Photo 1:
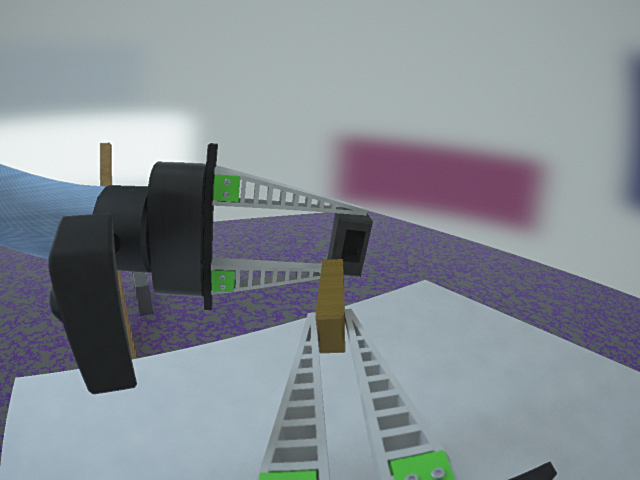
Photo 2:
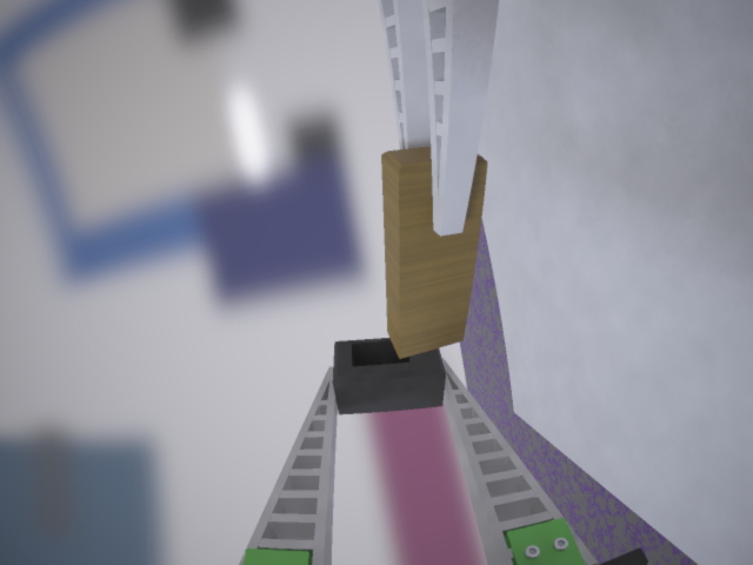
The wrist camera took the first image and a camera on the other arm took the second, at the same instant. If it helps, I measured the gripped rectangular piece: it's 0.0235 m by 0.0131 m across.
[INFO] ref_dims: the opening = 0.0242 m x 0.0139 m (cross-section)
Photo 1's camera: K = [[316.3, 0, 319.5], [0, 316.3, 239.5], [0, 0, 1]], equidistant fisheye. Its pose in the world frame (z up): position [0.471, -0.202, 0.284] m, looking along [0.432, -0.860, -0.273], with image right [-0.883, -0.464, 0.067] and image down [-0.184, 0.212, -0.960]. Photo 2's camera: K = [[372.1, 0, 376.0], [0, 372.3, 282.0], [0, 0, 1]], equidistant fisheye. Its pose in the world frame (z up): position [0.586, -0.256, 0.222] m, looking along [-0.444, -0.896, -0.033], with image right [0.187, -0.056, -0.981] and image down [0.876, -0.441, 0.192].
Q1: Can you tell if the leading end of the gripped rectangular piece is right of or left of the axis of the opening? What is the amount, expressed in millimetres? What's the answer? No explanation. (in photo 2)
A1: Right, 16 mm
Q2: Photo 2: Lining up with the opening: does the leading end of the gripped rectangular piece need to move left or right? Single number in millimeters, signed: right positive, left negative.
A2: -16
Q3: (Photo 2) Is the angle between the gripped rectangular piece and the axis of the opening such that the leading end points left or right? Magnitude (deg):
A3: Left, 0.9°
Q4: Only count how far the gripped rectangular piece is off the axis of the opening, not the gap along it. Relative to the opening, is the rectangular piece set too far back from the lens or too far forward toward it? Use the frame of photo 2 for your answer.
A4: Too far forward toward the lens, 11 mm.
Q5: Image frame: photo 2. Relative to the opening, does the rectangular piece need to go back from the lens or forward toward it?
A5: Back from the lens, 11 mm.
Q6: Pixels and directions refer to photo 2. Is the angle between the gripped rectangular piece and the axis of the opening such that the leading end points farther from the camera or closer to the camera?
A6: Farther
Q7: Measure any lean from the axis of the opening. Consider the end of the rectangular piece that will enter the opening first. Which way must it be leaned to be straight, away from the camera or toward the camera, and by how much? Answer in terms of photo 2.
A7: Toward the camera, 6.6°
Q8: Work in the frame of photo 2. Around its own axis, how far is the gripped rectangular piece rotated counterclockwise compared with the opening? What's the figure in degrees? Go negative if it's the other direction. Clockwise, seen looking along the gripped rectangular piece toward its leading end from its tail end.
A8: 13.3
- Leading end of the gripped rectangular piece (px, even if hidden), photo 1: [333, 274]
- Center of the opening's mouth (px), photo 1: [353, 246]
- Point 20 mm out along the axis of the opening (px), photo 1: [357, 258]
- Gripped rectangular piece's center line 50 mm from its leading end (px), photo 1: [331, 317]
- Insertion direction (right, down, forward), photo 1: [-0.06, -0.37, 0.93]
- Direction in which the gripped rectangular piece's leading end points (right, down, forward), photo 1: [0.06, -0.35, 0.93]
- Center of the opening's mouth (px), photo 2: [381, 352]
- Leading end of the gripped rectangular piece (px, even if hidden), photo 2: [424, 338]
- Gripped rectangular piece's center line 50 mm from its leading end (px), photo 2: [432, 210]
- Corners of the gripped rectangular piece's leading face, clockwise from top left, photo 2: [391, 335], [445, 321], [458, 341], [401, 357]
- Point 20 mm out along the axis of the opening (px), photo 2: [379, 312]
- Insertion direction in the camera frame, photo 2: [0.05, 0.85, 0.53]
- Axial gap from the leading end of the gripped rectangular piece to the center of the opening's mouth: 17 mm
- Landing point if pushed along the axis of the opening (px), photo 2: [423, 372]
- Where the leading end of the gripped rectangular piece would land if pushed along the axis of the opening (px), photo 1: [331, 263]
